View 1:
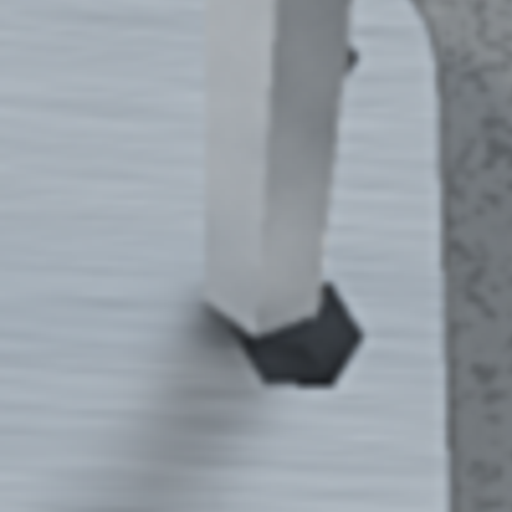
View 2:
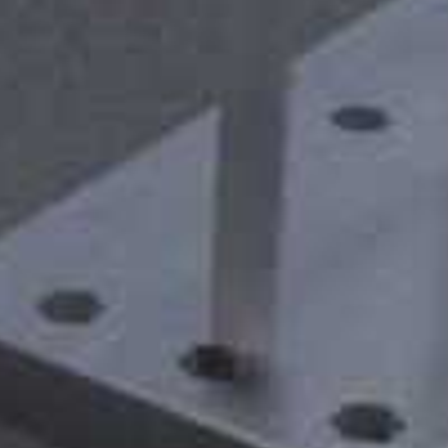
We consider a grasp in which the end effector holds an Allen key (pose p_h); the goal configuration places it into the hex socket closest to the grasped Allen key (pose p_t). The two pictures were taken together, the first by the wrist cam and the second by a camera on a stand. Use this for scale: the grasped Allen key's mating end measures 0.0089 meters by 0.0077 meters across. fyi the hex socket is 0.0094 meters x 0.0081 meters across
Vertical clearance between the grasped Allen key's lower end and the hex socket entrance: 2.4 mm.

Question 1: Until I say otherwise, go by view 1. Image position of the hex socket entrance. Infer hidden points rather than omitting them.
[298, 333]
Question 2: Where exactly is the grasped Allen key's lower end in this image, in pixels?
[264, 279]
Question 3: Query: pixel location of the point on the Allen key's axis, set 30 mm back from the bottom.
[279, 45]
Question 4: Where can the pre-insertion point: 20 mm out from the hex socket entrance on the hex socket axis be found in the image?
[349, 191]
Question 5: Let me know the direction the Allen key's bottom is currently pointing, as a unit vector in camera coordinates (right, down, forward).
[0.00, 0.27, 0.96]
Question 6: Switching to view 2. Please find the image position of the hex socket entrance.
[213, 362]
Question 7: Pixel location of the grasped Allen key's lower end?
[244, 342]
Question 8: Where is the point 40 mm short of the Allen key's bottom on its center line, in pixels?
[259, 26]
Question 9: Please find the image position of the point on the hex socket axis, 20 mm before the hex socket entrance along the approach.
[212, 214]
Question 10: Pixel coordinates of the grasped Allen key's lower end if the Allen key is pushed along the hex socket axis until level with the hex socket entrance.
[244, 360]
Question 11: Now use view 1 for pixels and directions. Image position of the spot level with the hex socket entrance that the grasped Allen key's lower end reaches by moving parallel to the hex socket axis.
[259, 295]
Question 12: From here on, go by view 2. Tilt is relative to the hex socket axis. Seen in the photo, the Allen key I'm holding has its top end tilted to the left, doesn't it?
No
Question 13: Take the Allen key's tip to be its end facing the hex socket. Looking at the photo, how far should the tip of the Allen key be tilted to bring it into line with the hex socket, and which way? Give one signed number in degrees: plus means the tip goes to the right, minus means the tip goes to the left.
2.8°
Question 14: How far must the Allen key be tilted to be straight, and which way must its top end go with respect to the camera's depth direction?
6.1 degrees, top end toward the camera
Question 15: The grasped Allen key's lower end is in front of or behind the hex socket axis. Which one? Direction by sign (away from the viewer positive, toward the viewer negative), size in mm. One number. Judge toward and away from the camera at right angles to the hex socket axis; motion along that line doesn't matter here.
0.6
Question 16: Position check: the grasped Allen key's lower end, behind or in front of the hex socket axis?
Behind
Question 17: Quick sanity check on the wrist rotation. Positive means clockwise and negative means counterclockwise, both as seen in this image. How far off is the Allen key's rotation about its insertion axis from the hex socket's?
-22.0°
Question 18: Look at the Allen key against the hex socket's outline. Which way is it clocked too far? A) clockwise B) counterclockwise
B
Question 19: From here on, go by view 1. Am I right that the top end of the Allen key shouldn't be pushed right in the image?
No
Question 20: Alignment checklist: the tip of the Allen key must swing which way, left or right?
left
